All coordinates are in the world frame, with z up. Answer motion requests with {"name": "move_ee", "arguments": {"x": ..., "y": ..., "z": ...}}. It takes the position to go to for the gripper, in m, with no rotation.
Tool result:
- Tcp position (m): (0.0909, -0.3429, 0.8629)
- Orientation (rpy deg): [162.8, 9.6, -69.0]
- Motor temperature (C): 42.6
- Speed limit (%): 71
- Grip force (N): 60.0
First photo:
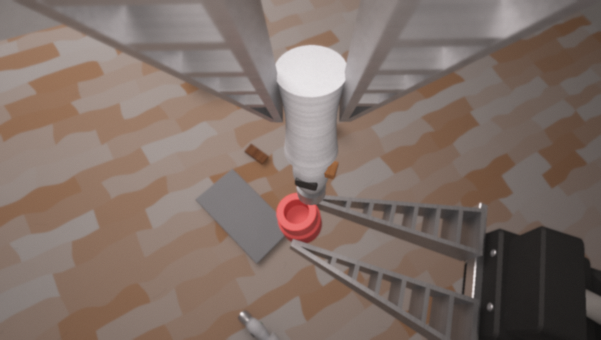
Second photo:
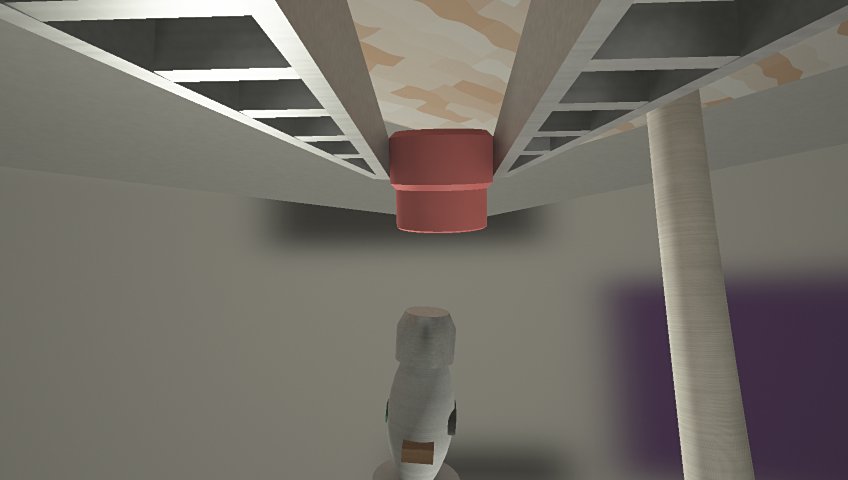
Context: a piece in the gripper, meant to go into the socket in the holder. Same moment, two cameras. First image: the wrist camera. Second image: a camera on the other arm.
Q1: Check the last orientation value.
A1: [162.8, 9.6, -69.0]
